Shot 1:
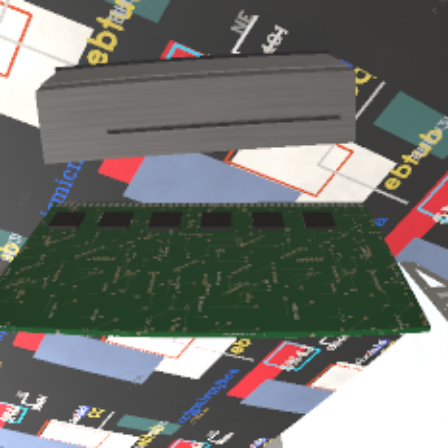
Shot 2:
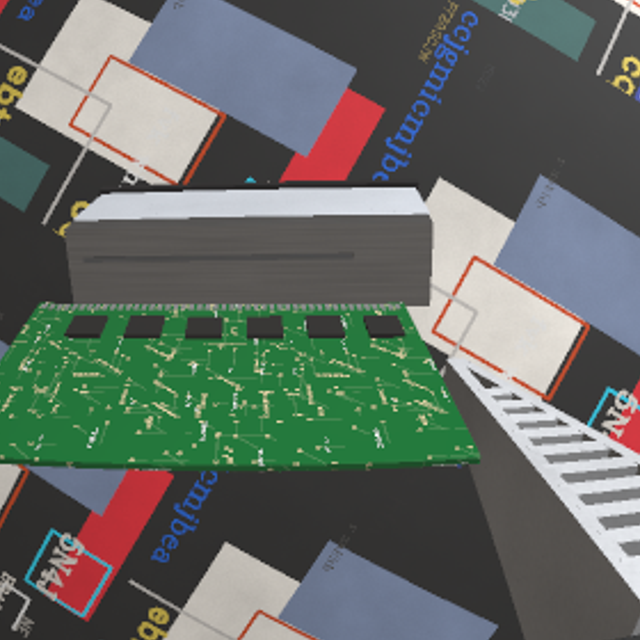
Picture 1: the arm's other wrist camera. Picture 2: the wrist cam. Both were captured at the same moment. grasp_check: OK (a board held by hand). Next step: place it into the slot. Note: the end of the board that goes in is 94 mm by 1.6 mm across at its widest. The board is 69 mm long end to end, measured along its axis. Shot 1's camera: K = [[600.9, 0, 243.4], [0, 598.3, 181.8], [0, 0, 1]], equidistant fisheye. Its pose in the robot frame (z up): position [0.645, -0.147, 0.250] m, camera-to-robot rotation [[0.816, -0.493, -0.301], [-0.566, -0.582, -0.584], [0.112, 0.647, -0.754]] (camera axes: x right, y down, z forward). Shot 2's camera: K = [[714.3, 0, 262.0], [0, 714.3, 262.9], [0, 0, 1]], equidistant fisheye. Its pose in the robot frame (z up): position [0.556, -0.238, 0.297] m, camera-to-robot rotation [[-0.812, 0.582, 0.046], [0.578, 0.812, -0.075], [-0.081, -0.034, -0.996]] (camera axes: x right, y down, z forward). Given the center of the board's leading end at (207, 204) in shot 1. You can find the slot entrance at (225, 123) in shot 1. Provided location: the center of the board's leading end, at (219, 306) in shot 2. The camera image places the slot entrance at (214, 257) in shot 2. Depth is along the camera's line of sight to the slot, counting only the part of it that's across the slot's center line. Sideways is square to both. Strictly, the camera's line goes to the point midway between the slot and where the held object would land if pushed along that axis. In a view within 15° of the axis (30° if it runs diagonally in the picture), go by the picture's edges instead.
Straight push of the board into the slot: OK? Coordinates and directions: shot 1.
Not yet. Swing the board's back end 5 deg right, pivoting on its leading end. Turn it 2 deg counterclockwise, as seen from its back end. Shift the board 12.0 mm right and 6.8 mm toward the camera. Then guide it straight in.
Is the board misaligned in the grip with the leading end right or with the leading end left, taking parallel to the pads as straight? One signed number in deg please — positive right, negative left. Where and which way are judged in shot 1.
0
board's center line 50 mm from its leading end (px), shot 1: (199, 286)
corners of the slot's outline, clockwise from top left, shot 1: (111, 128), (337, 114), (337, 119), (111, 134)
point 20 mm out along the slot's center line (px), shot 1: (230, 136)
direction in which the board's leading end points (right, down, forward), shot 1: [-0.02, -0.33, 0.94]
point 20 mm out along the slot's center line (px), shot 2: (205, 278)
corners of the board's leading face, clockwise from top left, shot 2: (48, 303), (394, 303), (394, 308), (49, 308)
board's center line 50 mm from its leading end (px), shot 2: (210, 408)
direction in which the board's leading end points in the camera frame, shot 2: [-0.02, -0.33, 0.94]
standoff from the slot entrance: 64.3 mm
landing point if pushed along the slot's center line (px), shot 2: (244, 233)
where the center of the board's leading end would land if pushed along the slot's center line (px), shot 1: (199, 145)
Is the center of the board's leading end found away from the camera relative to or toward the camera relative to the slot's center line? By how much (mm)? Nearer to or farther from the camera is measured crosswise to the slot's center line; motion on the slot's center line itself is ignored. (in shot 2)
toward, 12.1 mm
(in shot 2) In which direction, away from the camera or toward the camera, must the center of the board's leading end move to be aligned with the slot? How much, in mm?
away, 12.1 mm
